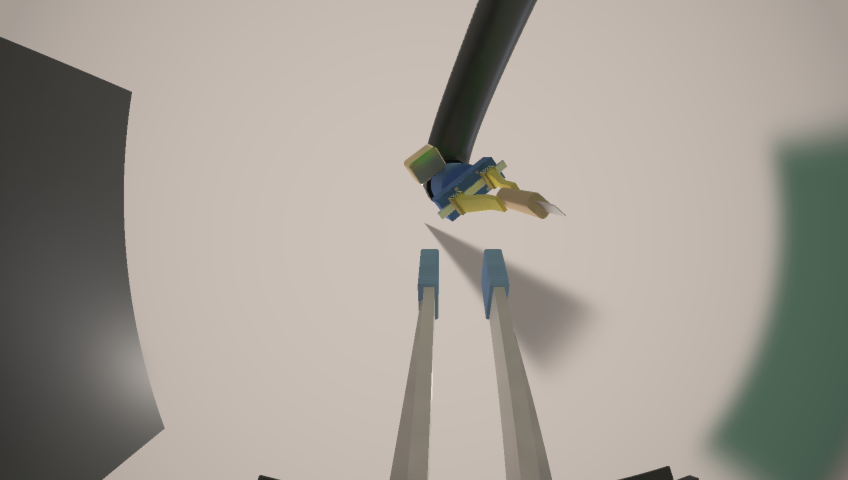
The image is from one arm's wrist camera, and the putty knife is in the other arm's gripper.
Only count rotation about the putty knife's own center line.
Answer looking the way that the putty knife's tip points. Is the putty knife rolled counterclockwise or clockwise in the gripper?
Clockwise
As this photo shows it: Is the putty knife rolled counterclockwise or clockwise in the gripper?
Counterclockwise
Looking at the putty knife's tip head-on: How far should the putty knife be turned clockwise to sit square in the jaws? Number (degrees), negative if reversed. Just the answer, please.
15
